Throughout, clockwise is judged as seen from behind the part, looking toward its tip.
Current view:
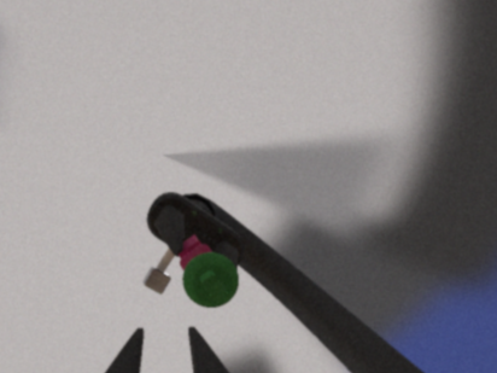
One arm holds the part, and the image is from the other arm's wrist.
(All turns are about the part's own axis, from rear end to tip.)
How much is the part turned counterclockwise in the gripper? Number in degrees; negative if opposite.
22
